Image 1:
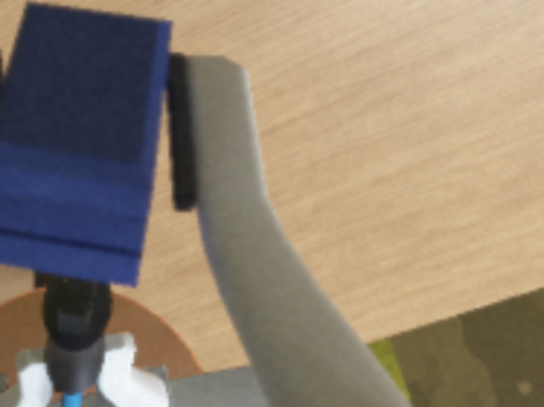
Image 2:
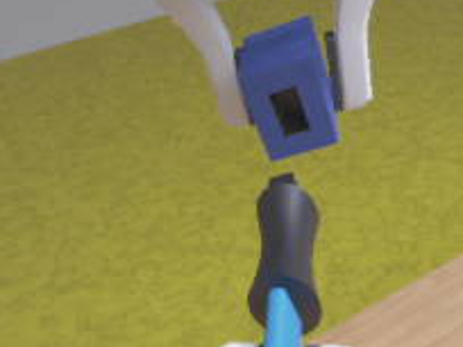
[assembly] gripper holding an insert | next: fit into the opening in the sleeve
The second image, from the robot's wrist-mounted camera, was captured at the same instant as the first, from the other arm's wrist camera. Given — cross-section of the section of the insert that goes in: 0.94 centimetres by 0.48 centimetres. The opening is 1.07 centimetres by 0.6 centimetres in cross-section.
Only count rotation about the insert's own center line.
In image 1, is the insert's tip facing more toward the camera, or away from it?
Toward
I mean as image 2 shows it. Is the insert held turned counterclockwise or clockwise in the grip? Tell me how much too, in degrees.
Counterclockwise, 20°
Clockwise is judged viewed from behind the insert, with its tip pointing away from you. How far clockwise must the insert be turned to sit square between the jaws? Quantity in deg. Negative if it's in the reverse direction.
20
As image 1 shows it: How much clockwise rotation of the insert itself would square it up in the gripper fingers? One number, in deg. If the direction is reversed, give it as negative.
-20
